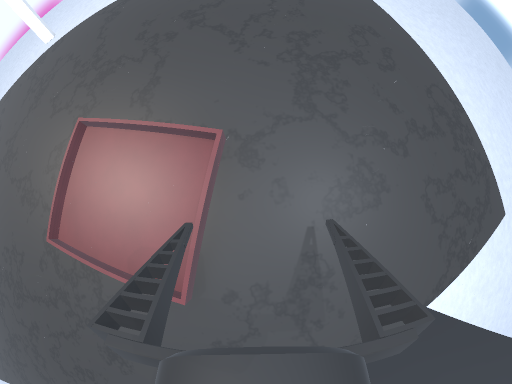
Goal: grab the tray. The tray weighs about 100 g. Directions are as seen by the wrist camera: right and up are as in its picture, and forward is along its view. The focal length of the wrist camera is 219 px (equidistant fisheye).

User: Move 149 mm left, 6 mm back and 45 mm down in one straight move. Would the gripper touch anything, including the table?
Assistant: No.

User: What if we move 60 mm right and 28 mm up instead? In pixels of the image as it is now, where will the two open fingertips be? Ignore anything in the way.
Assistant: [278, 185] and [394, 183]

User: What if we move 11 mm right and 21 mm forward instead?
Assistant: [213, 221] and [330, 218]

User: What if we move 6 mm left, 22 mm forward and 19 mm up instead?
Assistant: [193, 196] and [310, 194]
